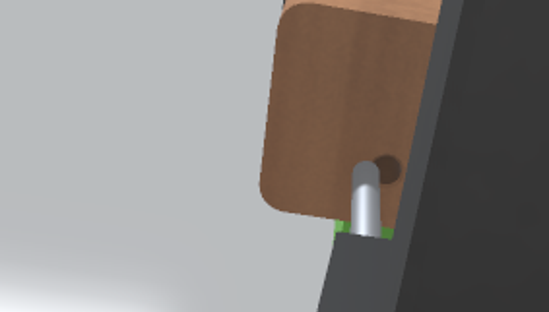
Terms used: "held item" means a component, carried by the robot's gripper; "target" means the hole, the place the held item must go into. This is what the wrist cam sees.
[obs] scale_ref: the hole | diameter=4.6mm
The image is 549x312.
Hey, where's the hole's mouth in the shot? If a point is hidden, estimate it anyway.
(386, 171)

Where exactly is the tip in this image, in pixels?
(365, 171)

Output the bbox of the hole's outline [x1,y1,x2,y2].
[371, 157, 401, 185]

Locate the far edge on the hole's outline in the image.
(386, 185)

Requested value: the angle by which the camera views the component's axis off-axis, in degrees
23 deg

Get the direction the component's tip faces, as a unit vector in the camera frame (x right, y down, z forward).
[0.00, -0.53, 0.85]

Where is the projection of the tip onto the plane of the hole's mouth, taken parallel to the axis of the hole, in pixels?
(365, 169)

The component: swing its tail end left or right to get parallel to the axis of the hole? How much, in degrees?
0 deg
